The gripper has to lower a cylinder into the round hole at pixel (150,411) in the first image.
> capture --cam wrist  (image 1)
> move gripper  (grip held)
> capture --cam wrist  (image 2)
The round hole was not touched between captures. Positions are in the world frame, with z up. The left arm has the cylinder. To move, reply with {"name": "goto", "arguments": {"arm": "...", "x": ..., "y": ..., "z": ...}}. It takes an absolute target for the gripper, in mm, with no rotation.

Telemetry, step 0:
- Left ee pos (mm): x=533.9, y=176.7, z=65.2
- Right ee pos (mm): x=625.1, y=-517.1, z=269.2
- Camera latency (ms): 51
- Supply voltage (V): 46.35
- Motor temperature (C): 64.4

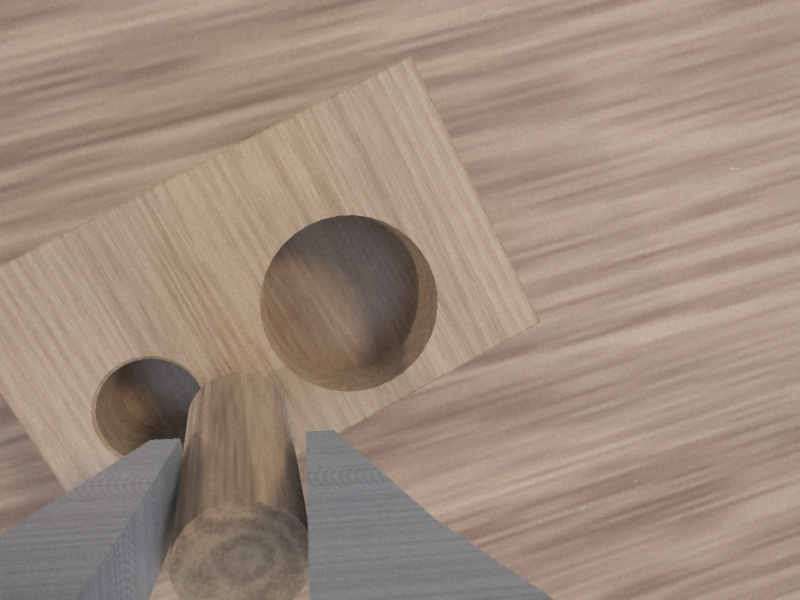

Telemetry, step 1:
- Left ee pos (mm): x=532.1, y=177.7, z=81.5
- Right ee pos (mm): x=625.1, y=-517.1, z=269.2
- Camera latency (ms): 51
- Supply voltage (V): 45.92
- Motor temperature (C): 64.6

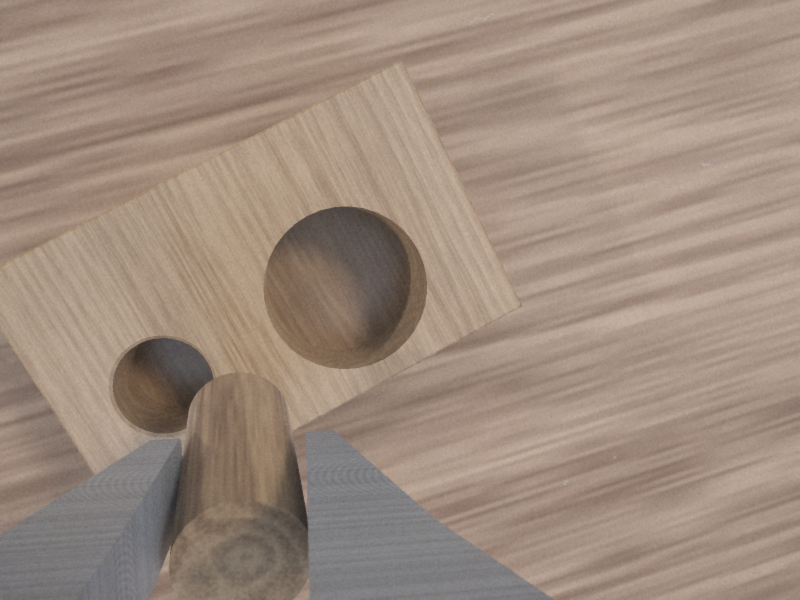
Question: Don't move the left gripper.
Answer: {"name": "goto", "arguments": {"arm": "left", "x": 532.1, "y": 177.7, "z": 81.5}}
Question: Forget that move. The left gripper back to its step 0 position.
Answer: {"name": "goto", "arguments": {"arm": "left", "x": 533.9, "y": 176.7, "z": 65.2}}
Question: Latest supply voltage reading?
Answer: 45.92 V
